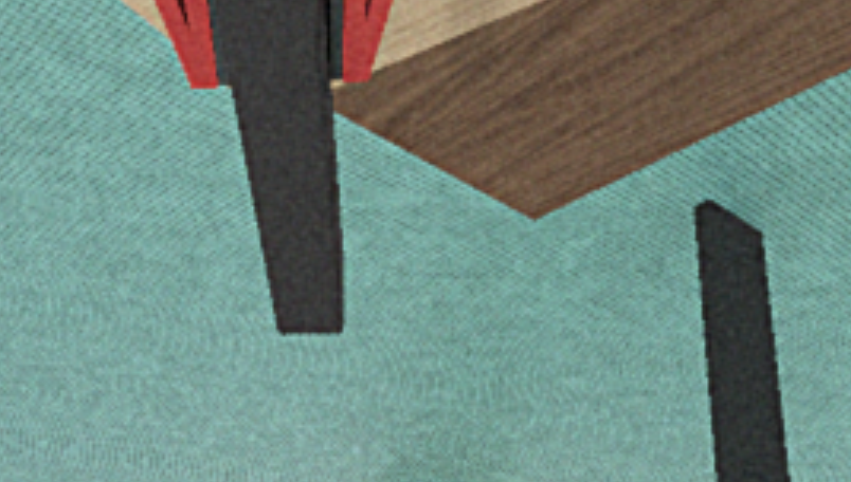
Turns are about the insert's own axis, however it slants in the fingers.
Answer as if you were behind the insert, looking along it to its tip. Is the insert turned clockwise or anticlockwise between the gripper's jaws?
clockwise
